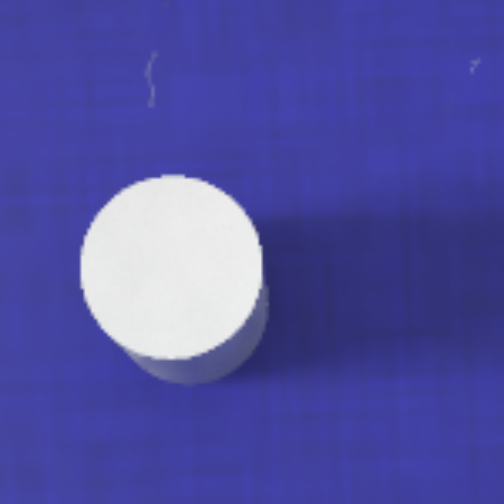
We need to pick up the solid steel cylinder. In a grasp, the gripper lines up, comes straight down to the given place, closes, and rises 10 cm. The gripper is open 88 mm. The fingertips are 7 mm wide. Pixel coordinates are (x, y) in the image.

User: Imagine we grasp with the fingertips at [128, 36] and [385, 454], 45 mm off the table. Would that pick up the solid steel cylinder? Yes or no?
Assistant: No
